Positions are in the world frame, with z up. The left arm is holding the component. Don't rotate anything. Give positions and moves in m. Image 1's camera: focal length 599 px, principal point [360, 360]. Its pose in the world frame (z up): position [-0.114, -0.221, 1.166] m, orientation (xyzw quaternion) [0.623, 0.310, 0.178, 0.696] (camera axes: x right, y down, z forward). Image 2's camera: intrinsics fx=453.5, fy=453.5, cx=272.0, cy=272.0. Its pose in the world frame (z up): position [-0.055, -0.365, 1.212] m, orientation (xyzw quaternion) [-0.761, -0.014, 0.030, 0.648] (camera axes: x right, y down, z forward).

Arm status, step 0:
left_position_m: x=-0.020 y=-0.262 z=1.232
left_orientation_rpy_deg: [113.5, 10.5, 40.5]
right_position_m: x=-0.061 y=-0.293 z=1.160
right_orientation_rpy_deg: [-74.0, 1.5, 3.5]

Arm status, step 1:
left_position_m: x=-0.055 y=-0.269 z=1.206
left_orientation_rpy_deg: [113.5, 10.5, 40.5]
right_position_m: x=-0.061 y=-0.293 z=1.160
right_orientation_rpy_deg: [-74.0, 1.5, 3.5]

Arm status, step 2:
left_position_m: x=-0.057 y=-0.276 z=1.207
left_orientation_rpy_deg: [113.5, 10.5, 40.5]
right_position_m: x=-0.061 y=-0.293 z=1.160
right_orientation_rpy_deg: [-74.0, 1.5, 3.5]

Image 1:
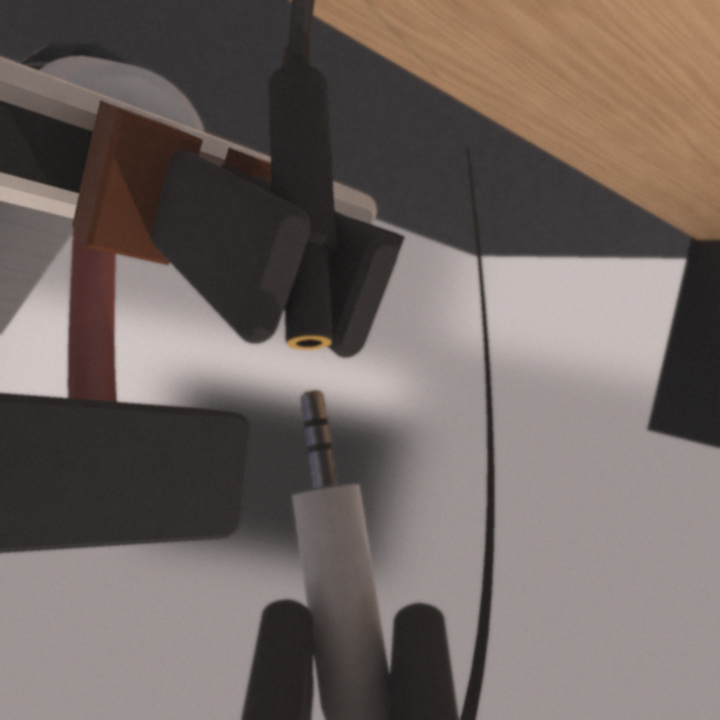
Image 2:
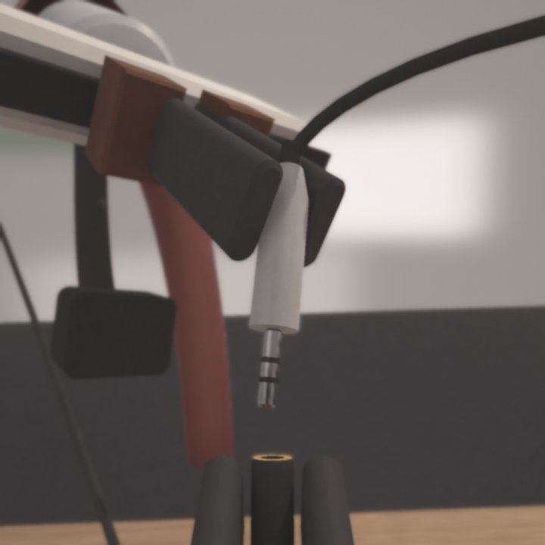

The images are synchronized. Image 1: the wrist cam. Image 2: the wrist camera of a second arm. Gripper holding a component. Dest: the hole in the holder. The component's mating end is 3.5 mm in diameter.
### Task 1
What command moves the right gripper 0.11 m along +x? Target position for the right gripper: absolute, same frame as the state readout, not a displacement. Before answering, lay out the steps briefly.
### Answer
Now at x=-0.061 y=-0.293 z=1.160
Move by x=0.110 y=0.000 z=0.000
x: -0.061 + 0.110 = 0.049
y: -0.293 + 0.000 = -0.293
z: 1.160 + 0.000 = 1.160
Answer: x=0.049 y=-0.293 z=1.160
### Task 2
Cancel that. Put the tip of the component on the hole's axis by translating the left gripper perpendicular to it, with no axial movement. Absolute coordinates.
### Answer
x=-0.056 y=-0.277 z=1.208
